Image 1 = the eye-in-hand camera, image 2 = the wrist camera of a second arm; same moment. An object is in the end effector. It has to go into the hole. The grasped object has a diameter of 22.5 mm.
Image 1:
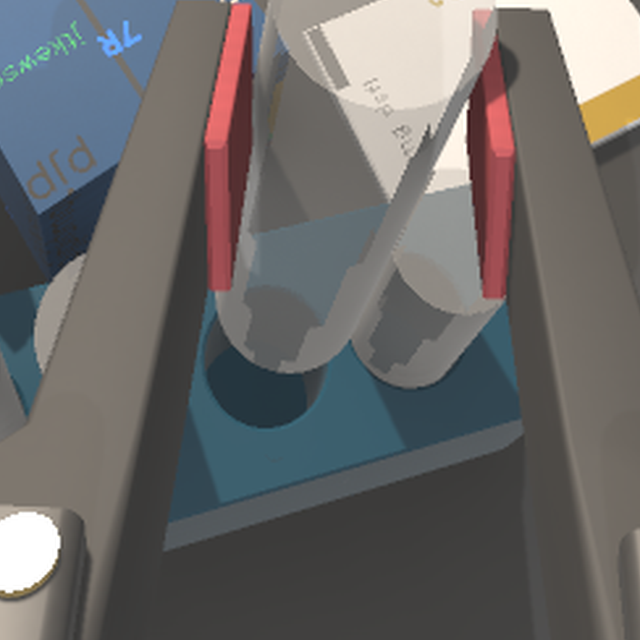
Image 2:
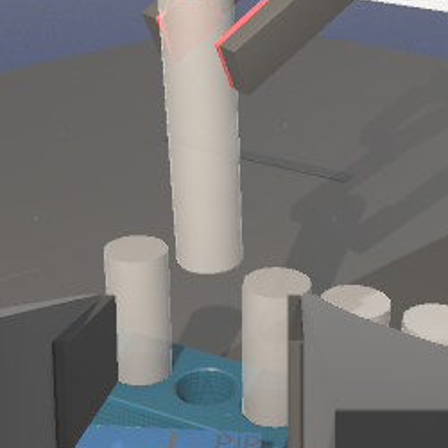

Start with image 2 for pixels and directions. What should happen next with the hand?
Swing the object's top 2° right, pivoting on its lower end. Shift the object 2.0 mm left and 1.2 mm towards the camera. Then push it straight in.
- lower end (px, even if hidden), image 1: (288, 293)
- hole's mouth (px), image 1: (267, 355)
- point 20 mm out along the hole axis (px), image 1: (276, 328)
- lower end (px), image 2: (210, 260)
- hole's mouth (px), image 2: (206, 386)
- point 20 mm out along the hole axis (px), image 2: (205, 339)
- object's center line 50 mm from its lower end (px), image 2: (202, 120)
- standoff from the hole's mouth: 50.5 mm
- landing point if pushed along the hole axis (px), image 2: (211, 384)
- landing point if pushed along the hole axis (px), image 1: (263, 369)
